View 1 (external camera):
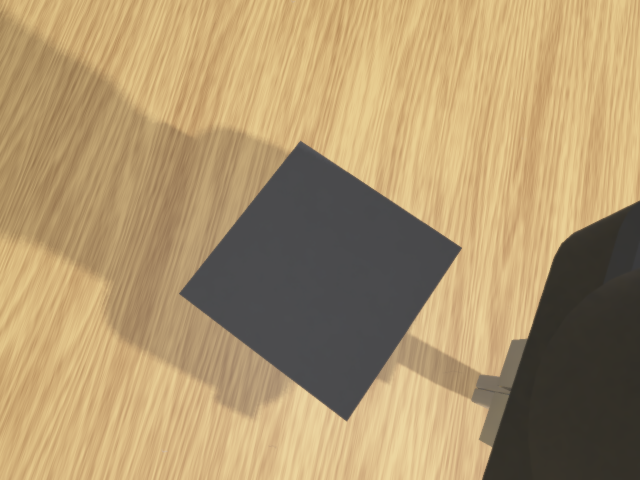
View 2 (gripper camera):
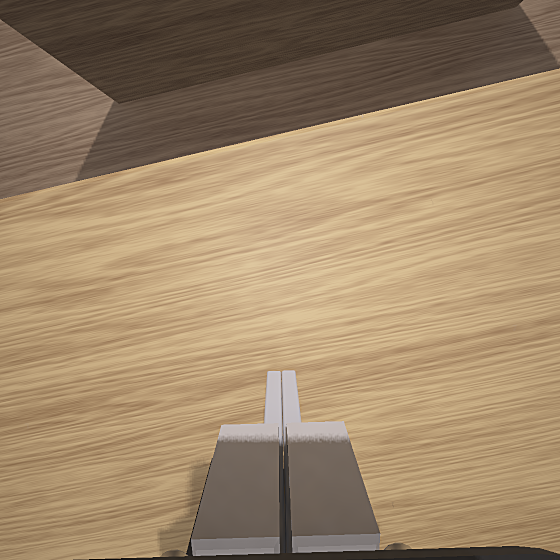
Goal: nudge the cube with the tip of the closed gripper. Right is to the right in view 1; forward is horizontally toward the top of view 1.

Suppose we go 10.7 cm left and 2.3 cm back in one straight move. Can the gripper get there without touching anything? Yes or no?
No
